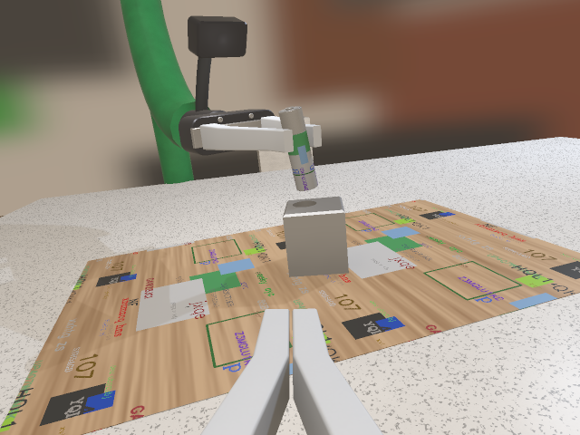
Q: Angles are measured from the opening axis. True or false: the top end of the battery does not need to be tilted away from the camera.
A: False
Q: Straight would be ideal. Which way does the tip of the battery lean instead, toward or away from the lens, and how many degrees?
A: Away from the lens, 6°
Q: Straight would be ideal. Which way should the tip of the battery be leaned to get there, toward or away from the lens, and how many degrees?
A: Toward the lens, 6°
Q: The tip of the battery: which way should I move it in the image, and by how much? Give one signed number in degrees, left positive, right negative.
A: 7°
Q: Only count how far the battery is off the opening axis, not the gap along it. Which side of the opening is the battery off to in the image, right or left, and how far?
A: Right, 3.6 mm
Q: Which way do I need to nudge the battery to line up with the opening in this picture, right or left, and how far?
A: Left, 3.6 mm
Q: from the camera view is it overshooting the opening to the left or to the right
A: to the right
